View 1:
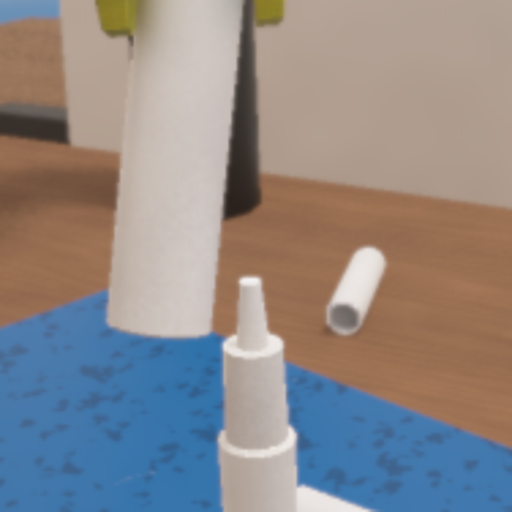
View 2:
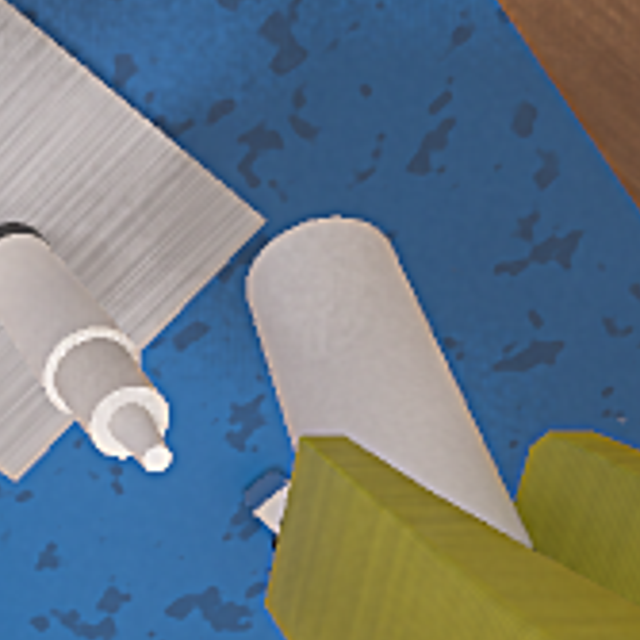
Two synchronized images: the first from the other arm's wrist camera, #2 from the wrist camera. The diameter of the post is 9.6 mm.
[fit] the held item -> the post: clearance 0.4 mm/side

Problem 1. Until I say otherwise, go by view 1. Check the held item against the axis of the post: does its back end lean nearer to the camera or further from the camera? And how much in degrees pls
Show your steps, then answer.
If it were straight, the held item would be seen about 66° from end-on
It's seen about 80° from end-on
Its back end leans 80 - 66 = 14° further from the camera, so its leading end points nearer to the camera
So: 14° further
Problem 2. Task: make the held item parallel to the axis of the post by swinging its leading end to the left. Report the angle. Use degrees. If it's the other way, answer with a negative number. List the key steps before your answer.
Leading end at [158, 328]
30 mm back along its center line: [181, 87]
If it were straight, that would be at [141, 91]
The difference has a component of 38.1 px to the right
At about 8.35 px/mm, that's 38.1 / 8.35 = 4.6 mm
Its back end leans asin(4.6 / 30) = 9° that way, so its leading end points to the left
So: -9
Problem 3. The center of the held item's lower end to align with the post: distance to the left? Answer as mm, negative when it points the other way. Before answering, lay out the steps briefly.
Leading end at [158, 328], post at [250, 281]
Gap along the axis ≈ 2.3 mm
Pushed straight on, it lands at [159, 345]
Its miss has a component of 93.8 px to the left
Scale that way ≈ 7.47 px/mm
Offset = 93.8 / 7.47 = 12.6 mm
So: -12.6
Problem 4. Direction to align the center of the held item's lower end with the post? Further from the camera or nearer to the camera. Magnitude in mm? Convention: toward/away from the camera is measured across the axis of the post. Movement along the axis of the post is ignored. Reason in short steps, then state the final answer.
View 1: leading end at [158, 328], post at [250, 281]
View 2: leading end at [318, 275], post at [157, 459]
Let g be the gap along the axis, d the offset away from view 1's camera, and s the offset to the right in view 1
s ≈ -12.6 mm
In view 1 it looks -5.4 mm out along the axis: 0.93 g + 0.37 d + 0.02 s = -5.4
In view 2 it looks 21.9 mm across the axis (right is positive): -0.59 d - 0.8 s = 21.9
Solving: g = 2.4 mm, d = -20.0 mm
So: 20.0 mm further
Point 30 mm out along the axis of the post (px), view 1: [241, 73]
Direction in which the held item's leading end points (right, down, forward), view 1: [-0.10, 0.99, 0.05]
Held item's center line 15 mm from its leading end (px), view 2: [352, 364]
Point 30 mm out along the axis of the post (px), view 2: [264, 603]
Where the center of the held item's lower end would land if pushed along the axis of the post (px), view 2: [308, 268]
